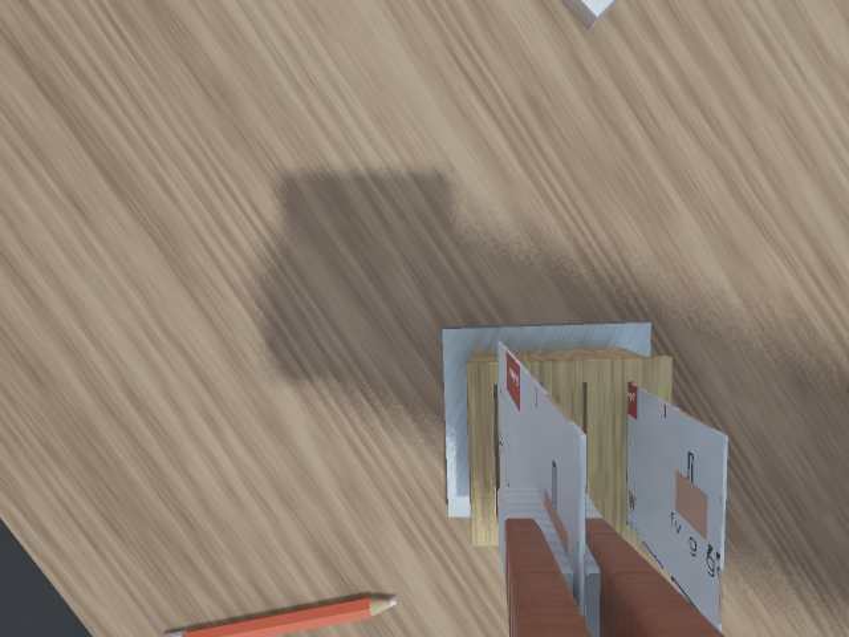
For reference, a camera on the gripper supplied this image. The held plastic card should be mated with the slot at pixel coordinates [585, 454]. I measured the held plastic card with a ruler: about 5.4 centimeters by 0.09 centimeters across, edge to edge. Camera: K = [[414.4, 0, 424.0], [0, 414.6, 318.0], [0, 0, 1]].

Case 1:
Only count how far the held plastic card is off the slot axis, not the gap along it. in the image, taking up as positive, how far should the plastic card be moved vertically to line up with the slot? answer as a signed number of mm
-17 mm
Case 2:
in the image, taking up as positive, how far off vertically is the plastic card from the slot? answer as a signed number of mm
+17 mm
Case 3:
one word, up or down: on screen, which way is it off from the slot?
up
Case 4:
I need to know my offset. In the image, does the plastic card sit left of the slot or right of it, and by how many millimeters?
Left of it, 33 mm
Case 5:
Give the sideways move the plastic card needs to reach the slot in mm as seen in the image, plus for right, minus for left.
+33 mm
